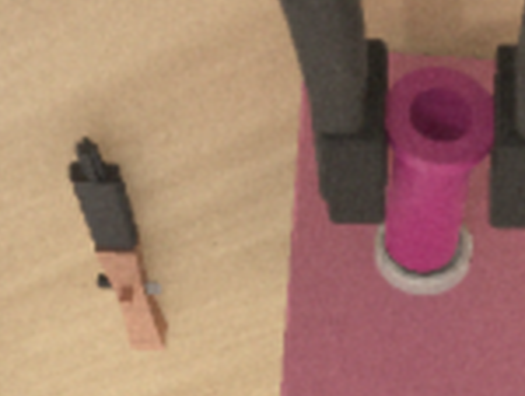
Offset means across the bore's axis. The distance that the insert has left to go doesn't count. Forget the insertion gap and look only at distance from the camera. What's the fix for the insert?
Move it away from the camera.

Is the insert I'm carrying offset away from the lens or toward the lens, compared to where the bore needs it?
It's offset toward the lens.

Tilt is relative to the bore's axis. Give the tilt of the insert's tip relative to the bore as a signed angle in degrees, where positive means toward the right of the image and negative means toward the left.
-3°
